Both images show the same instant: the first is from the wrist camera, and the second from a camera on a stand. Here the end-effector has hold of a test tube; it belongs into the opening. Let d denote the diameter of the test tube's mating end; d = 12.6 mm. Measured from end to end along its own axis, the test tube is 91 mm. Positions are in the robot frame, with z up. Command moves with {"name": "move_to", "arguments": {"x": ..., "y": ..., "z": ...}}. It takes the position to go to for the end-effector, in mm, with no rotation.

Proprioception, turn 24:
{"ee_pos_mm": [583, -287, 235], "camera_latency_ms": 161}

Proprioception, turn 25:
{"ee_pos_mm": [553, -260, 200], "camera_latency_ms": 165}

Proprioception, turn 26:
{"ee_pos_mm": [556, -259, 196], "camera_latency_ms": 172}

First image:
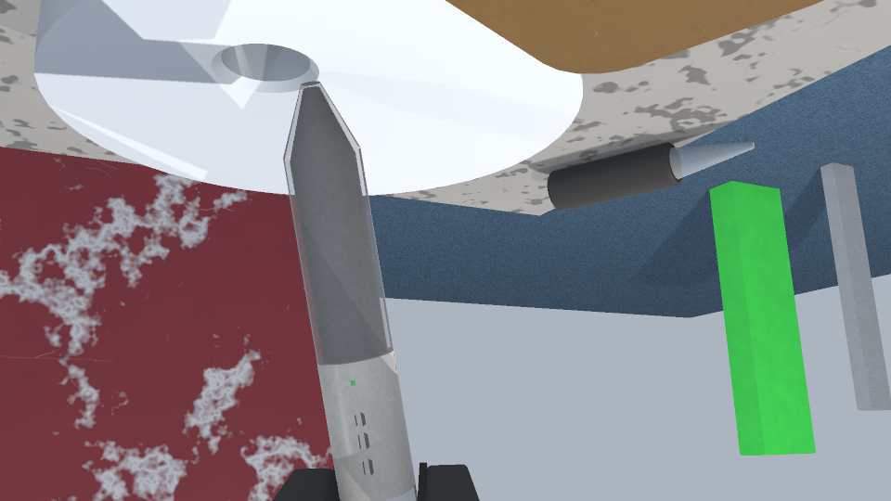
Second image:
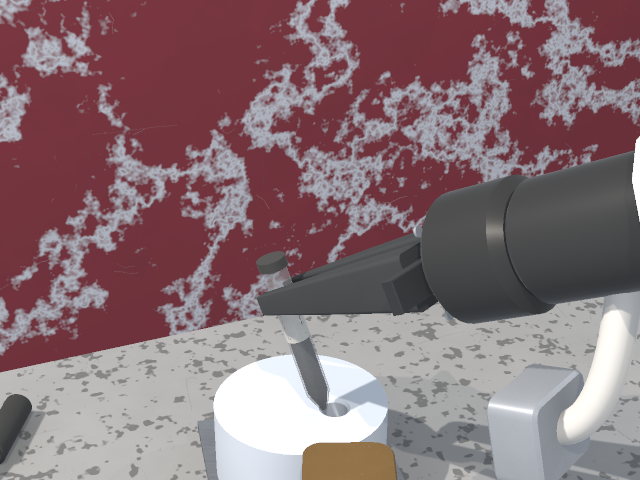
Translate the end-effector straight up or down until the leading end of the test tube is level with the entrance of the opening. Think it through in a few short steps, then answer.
Now at [556, -259, 196]
Move by [0, 0, -2]
x: 556 + 0 = 556
y: -259 + 0 = -259
z: 196 - 2 = 194
Answer: {"name": "move_to", "arguments": {"x": 556, "y": -259, "z": 194}}
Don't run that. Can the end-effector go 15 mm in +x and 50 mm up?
{"name": "move_to", "arguments": {"x": 571, "y": -259, "z": 246}}
